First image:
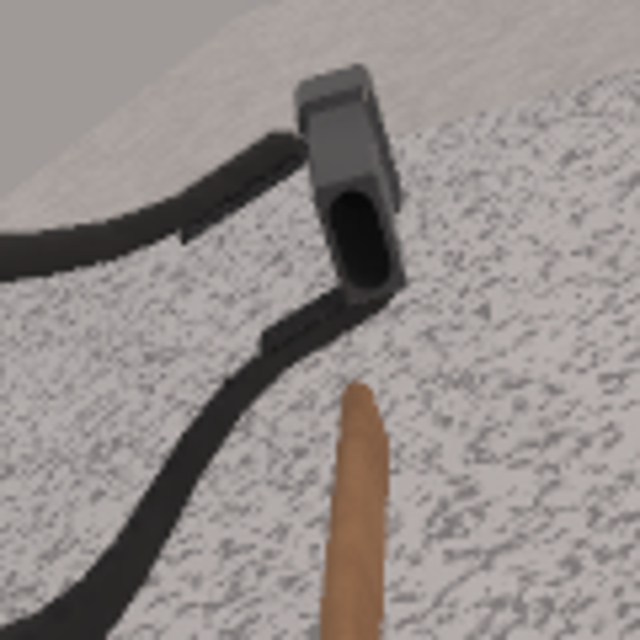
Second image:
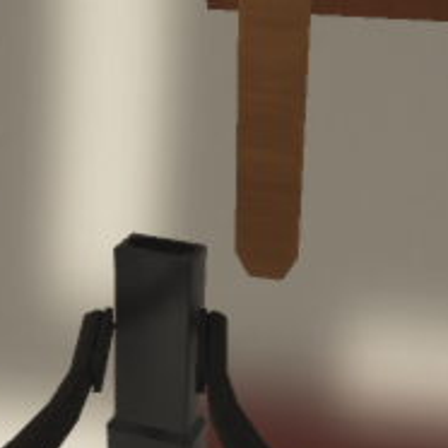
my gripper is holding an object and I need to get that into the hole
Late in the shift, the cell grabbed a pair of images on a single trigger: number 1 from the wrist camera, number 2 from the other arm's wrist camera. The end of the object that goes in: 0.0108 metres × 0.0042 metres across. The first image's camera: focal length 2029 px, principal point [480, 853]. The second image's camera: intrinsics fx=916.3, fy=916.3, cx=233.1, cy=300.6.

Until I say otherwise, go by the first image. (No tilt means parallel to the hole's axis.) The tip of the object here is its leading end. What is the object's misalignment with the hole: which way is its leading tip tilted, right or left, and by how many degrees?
Right, 4 degrees
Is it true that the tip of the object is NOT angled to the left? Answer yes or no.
yes
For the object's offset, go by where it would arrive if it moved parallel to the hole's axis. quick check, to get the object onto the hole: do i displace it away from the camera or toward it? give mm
toward the camera, 22 mm
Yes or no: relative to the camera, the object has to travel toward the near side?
Yes
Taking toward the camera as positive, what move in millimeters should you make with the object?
22 mm
